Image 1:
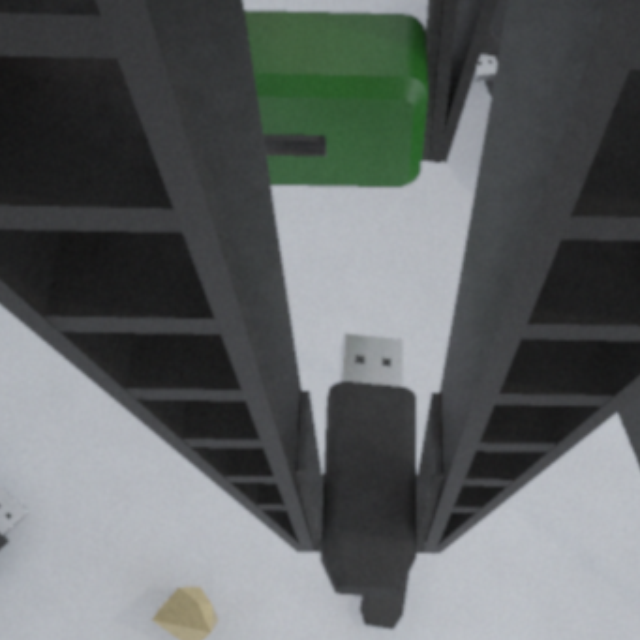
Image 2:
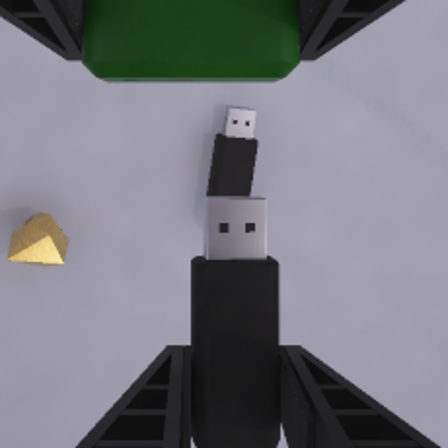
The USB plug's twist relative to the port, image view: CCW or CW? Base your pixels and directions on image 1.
CW
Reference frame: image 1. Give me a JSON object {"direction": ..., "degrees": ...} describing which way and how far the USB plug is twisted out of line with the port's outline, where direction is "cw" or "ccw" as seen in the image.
{"direction": "cw", "degrees": 9}
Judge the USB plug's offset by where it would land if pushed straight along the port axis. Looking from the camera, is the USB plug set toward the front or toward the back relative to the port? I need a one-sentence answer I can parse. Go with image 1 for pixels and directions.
It is set toward the back.
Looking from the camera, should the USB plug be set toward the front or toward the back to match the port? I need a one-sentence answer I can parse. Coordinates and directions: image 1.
It should be set toward the front.
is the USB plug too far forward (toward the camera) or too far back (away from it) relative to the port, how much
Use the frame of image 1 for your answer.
too far back, 26.5 mm
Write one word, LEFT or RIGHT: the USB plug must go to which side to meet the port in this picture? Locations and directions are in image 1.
LEFT
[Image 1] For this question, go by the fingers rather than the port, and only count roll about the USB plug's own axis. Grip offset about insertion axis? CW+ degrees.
+9°
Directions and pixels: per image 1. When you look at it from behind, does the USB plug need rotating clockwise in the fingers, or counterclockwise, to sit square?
counterclockwise
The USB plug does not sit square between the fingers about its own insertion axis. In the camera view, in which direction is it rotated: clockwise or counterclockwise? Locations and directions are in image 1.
Clockwise
